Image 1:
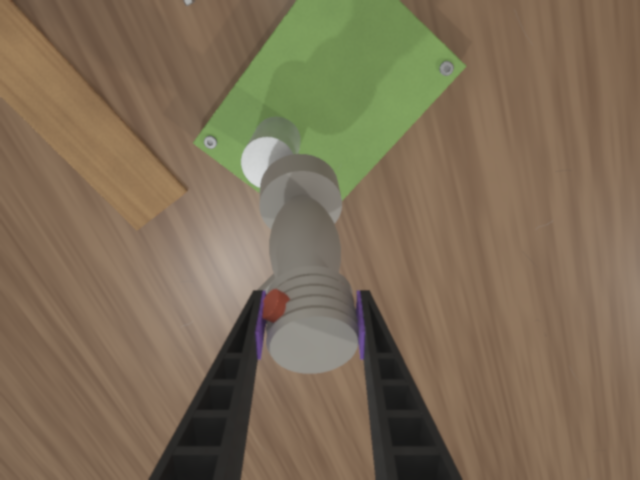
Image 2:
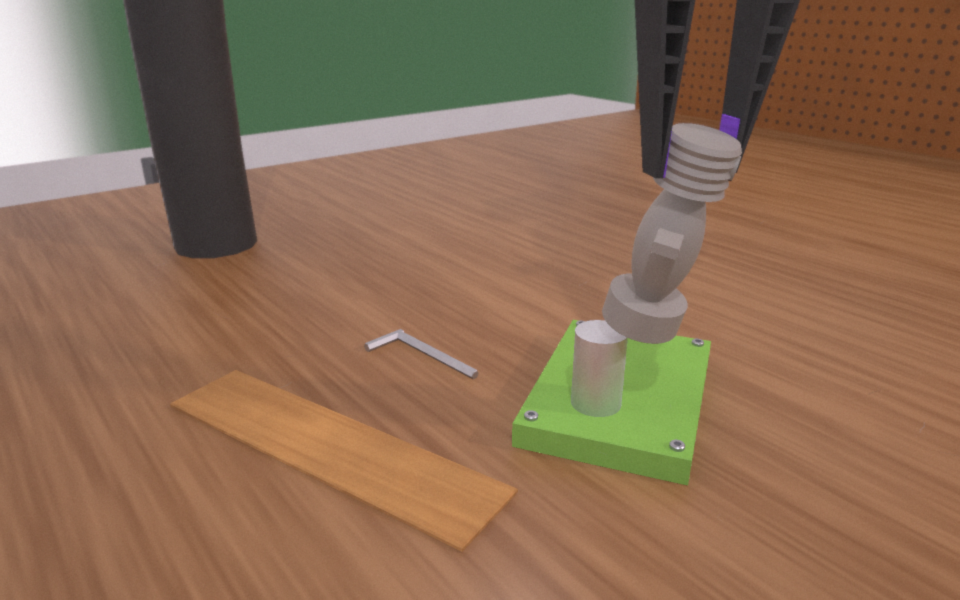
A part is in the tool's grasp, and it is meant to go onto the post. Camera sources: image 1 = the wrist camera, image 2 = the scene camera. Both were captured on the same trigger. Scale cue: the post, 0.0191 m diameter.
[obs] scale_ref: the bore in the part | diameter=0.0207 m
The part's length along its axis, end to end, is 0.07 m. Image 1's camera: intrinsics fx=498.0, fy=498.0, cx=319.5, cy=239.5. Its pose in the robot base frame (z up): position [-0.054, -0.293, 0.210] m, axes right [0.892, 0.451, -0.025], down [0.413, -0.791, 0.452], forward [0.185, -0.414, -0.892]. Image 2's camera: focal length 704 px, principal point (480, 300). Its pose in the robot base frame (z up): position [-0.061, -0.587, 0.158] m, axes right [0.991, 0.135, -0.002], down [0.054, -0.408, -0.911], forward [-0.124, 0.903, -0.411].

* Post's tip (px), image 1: (268, 163)
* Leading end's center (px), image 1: (299, 188)
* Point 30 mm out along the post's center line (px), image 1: (256, 195)
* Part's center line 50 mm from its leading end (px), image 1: (308, 288)
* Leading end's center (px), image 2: (639, 320)
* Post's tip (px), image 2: (601, 331)
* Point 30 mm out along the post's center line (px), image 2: (607, 254)
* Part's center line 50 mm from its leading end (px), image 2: (684, 194)
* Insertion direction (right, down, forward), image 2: [0.00, 0.91, 0.41]
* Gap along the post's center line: 6 mm
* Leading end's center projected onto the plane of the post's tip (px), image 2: (637, 335)
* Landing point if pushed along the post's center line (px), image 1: (300, 182)

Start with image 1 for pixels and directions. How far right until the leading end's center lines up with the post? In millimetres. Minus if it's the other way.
-13

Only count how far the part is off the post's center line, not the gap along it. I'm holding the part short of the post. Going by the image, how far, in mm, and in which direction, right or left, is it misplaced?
13 mm, right

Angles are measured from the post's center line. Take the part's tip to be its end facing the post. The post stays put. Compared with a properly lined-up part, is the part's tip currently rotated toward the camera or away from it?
The tip is rotated 10° toward the camera.

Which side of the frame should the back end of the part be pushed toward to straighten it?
Left

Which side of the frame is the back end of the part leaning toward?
Right

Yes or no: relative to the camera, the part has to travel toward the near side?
Yes

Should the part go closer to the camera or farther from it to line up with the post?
Closer

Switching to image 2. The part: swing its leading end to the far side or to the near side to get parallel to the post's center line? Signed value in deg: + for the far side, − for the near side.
-7

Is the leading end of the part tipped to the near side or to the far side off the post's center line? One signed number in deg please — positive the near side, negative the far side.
-7
